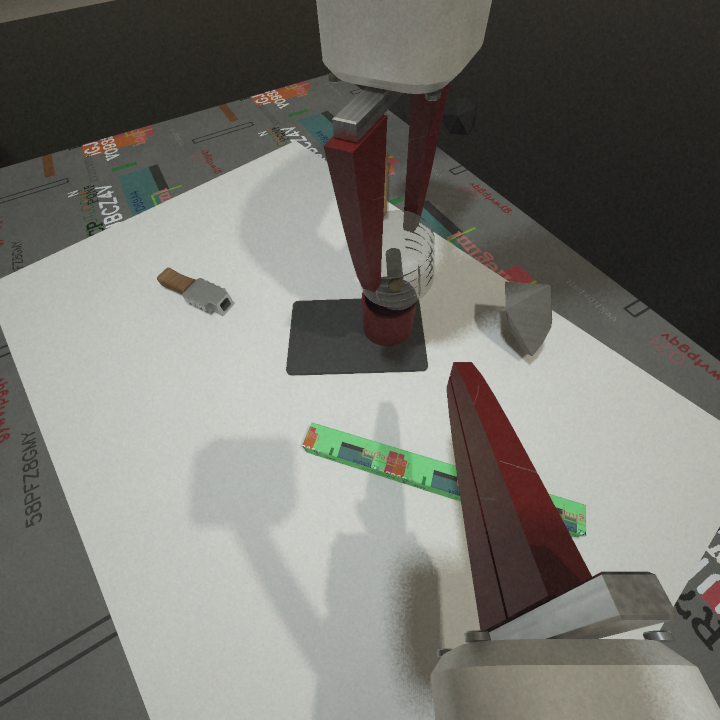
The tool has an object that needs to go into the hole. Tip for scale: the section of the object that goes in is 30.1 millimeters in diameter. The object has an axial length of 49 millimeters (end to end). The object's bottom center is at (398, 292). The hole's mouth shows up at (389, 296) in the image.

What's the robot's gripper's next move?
Tilt the object's back end 8 degrees to the right and 5 degrees away from the viewer, pivoting on its bottom. Shift the object 6.0 mm to the left. Then guide it straight in.
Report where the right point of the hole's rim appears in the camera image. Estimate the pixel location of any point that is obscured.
(414, 298)
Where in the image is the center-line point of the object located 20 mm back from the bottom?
(395, 273)
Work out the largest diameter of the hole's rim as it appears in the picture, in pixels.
50 px
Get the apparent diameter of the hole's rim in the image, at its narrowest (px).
38 px
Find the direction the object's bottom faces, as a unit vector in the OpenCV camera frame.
[0.18, 0.42, 0.89]
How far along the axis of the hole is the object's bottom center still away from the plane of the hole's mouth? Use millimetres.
4.2 mm
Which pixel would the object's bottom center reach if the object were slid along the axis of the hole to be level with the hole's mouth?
(398, 296)
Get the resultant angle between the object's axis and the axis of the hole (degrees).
10 degrees
